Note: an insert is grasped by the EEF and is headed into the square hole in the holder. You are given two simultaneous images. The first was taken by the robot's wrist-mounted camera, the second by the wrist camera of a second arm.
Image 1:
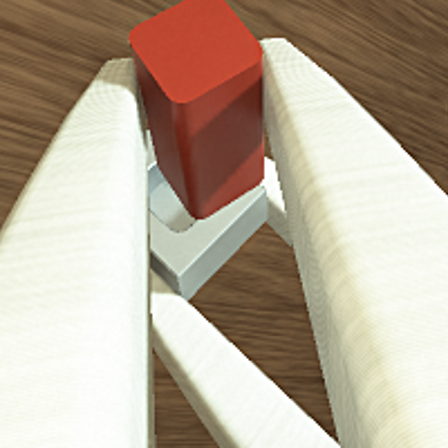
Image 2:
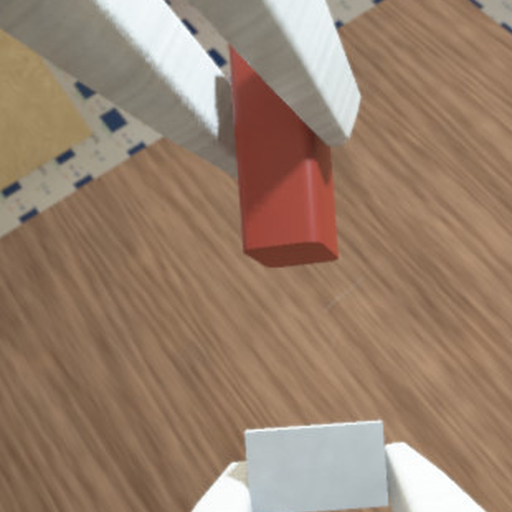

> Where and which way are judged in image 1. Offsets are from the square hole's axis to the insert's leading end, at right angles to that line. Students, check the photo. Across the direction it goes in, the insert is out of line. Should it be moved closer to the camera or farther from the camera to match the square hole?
Farther
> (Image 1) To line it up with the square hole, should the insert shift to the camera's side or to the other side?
the other side
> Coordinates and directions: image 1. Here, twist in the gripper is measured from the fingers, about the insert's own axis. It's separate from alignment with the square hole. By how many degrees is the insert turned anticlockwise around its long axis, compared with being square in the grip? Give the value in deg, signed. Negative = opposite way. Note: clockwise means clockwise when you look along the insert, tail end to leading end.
25
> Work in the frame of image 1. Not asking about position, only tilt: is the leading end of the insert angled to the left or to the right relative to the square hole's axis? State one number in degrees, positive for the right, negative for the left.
0
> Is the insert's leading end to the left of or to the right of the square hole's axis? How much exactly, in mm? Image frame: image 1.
right, 6.1 mm
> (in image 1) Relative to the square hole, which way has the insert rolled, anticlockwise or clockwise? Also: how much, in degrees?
clockwise, 13°
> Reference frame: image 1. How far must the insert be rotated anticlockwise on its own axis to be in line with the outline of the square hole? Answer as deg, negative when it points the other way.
13
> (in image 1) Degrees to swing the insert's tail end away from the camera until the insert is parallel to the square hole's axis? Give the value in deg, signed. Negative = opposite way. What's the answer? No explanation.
0
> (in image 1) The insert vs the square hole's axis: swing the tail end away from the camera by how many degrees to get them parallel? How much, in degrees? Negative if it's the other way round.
0
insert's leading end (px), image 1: (210, 167)
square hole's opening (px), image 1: (180, 185)
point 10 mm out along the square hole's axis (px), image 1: (176, 164)
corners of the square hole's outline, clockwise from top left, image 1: (128, 187), (182, 138), (232, 183), (178, 236)
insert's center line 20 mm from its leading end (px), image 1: (203, 110)
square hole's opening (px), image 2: (324, 424)
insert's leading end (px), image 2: (292, 255)
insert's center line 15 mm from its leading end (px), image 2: (286, 175)
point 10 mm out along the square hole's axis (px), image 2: (320, 376)
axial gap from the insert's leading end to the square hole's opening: 31.8 mm
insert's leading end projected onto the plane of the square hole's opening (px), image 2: (304, 426)
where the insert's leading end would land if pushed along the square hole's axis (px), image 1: (219, 238)
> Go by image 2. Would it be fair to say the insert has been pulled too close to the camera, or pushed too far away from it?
pulled
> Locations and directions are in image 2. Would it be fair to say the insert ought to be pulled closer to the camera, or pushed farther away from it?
pushed
